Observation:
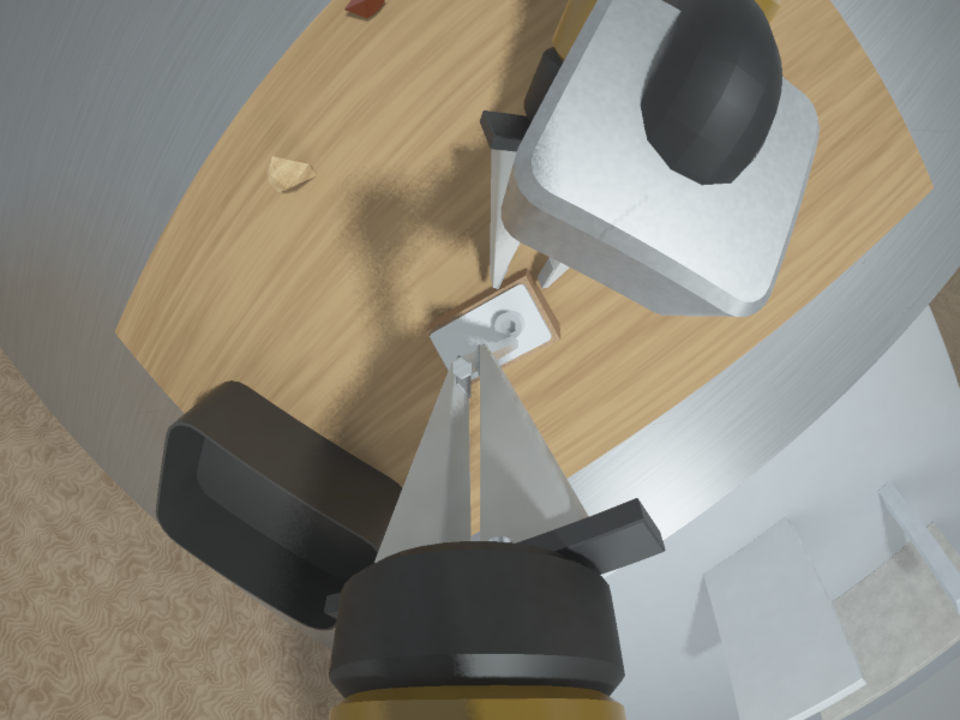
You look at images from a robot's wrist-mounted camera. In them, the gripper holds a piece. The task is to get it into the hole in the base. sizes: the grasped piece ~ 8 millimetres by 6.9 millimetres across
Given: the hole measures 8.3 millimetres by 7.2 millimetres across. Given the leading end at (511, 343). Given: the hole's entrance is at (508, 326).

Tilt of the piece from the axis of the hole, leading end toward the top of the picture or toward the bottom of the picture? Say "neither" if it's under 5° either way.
neither

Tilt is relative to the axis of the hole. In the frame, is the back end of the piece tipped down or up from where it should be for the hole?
up

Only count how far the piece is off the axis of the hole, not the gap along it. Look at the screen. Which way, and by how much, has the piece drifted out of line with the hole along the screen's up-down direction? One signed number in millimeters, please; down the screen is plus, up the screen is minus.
+8.4 mm

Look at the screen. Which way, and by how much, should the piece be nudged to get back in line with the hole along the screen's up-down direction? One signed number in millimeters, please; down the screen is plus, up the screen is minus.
-8.4 mm

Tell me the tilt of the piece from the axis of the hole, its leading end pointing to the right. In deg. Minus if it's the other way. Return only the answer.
2

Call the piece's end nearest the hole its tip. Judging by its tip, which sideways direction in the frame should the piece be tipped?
Left
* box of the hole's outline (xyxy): [501, 318, 515, 334]

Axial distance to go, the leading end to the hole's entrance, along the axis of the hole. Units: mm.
Unclear when looking along the axis: about 0 to 13 mm. A look from the side would settle it.
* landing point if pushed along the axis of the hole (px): (512, 343)
